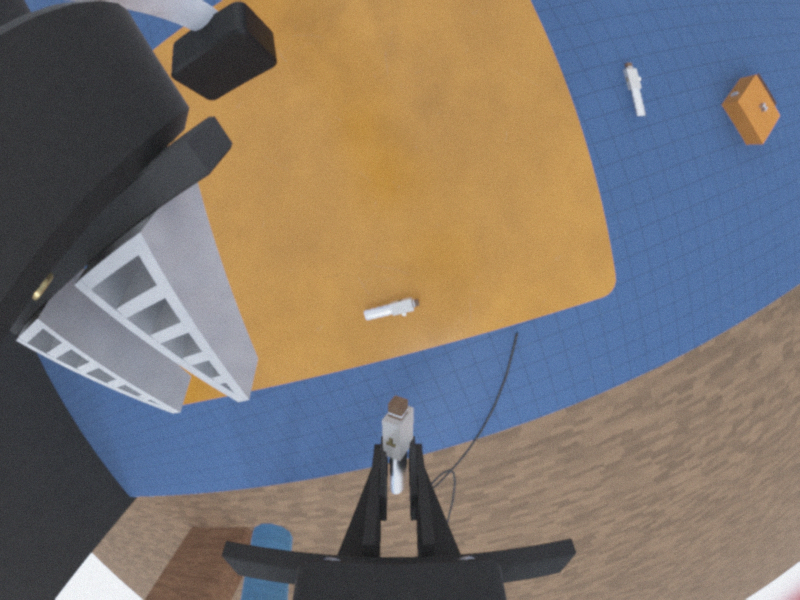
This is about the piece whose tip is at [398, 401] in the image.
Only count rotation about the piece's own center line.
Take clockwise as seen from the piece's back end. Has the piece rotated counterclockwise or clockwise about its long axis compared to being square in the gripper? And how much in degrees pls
counterclockwise, 28°
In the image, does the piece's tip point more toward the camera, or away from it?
toward
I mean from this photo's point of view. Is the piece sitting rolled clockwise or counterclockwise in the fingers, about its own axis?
clockwise
